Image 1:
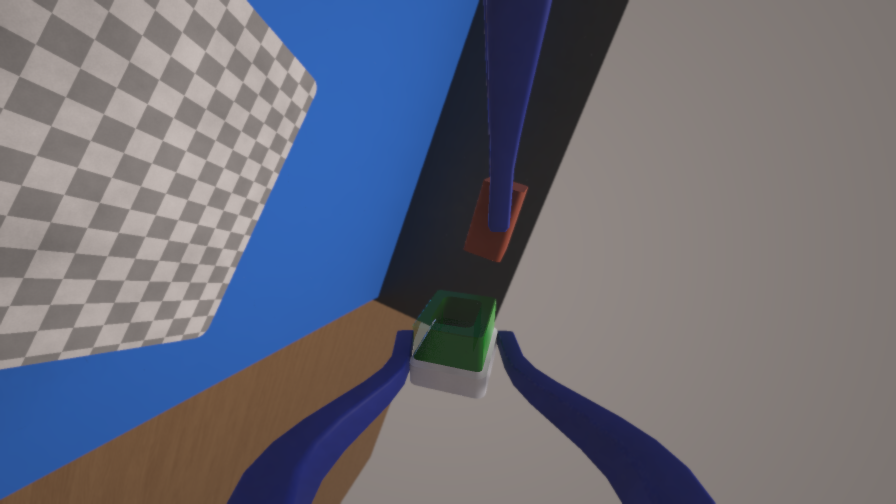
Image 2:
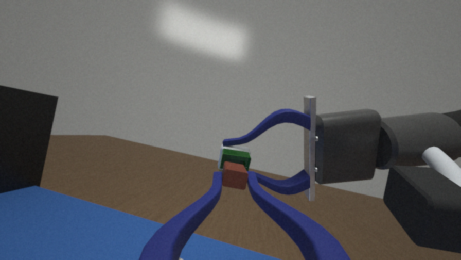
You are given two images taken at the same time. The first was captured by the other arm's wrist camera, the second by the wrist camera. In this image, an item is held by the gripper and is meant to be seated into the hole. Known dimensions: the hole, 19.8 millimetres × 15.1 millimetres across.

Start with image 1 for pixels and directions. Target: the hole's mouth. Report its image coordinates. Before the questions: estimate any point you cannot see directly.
[457, 310]
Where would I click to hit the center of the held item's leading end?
[485, 248]
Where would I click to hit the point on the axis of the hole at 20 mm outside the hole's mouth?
[458, 258]
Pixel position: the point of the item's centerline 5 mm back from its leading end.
[490, 235]
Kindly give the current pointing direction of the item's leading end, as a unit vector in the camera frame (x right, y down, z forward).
[-0.25, 0.90, 0.37]
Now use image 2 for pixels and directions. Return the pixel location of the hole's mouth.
[234, 166]
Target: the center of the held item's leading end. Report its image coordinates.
[232, 170]
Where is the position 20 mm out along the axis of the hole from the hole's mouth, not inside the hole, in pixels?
[236, 177]
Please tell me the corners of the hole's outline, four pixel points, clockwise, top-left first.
[226, 158], [246, 161], [243, 174], [223, 171]
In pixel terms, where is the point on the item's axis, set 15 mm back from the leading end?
[234, 175]
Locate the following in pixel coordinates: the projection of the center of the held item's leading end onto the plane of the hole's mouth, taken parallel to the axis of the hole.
[231, 158]
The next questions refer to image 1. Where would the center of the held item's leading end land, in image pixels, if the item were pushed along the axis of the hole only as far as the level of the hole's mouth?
[482, 307]
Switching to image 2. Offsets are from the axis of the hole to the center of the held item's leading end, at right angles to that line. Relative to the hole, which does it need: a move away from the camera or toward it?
away
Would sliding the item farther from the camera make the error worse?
No
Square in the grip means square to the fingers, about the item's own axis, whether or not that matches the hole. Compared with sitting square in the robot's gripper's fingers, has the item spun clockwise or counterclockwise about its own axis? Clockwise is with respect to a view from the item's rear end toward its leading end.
Clockwise
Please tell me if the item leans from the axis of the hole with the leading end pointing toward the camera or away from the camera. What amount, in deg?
Away, 14°
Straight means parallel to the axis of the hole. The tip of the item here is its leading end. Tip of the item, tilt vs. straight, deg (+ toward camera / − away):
-14°
